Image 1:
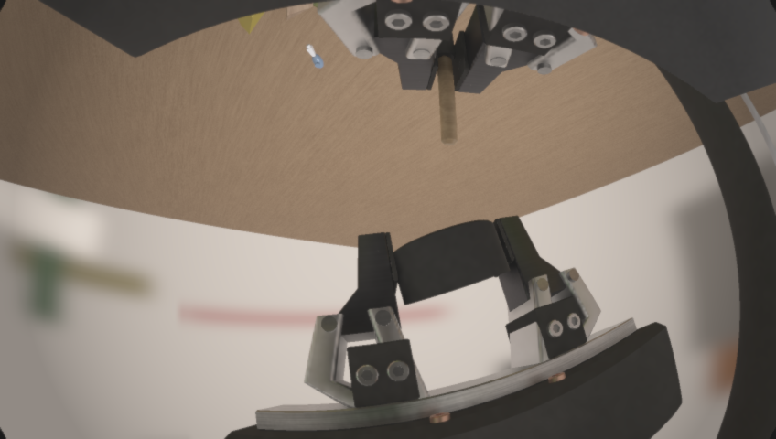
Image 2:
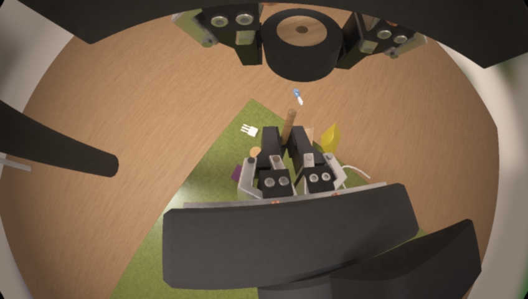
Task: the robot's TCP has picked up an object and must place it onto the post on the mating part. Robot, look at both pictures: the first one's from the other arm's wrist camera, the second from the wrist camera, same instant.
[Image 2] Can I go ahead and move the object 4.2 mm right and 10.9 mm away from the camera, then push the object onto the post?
No. That move goes the wrong way. Tilt the object's tail end 7 degrees right and 23 degrees away from the camera, pivoting on its leading end. Shift the object 4.2 mm right and 10.9 mm towards the camera. Then push it straight on.
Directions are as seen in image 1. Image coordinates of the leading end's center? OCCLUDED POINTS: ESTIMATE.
x=442, y=240
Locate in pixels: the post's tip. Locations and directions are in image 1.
x=449, y=144
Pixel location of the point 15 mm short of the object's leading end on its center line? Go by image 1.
x=455, y=281
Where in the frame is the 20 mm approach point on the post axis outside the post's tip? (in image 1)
x=450, y=206
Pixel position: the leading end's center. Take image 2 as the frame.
x=301, y=54
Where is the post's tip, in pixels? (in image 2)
x=292, y=110
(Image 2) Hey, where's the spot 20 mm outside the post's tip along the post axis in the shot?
x=301, y=83
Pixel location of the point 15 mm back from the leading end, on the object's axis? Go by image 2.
x=301, y=34
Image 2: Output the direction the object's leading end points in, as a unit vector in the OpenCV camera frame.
[0.13, 0.24, 0.96]
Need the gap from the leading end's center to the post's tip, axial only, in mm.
31.6 mm
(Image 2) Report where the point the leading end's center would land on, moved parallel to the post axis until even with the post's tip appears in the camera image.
x=289, y=97
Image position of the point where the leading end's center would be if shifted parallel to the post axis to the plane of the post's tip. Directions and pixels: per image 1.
x=441, y=153
